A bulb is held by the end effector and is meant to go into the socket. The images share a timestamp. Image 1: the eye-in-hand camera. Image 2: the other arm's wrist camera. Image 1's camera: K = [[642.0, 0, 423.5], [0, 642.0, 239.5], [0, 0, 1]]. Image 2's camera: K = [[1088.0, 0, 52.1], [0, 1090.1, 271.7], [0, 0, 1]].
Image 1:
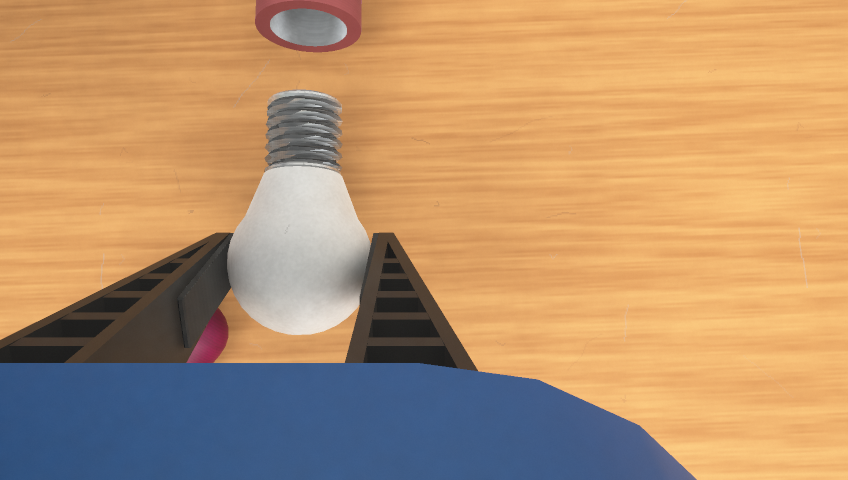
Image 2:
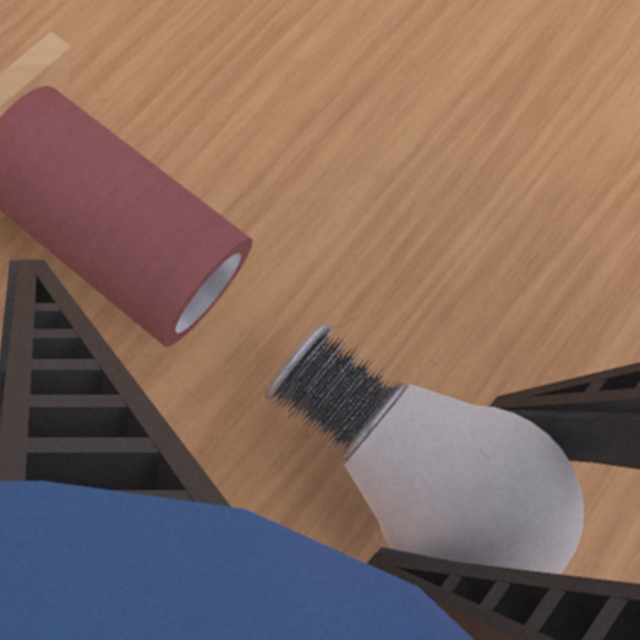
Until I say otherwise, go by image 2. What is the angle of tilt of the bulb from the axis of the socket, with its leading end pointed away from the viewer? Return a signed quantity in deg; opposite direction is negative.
-1
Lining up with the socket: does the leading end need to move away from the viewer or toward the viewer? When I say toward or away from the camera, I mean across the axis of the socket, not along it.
Away
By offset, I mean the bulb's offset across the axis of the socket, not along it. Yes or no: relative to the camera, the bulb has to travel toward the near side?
No
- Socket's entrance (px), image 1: x=308, y=28
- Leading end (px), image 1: x=305, y=102
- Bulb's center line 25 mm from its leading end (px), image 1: x=302, y=212
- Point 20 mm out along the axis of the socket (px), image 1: x=306, y=111
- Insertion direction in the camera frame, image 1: [0.00, -0.99, 0.17]
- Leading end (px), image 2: x=293, y=358
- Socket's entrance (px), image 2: x=208, y=293
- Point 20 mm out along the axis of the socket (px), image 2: x=300, y=366
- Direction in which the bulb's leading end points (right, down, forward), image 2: [-0.74, -0.61, 0.29]
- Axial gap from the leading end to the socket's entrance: 1.84 cm
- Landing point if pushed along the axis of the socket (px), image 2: x=208, y=291
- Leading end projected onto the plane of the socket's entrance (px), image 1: x=307, y=26
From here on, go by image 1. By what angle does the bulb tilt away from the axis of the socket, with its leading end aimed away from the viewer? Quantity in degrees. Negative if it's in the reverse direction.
-1
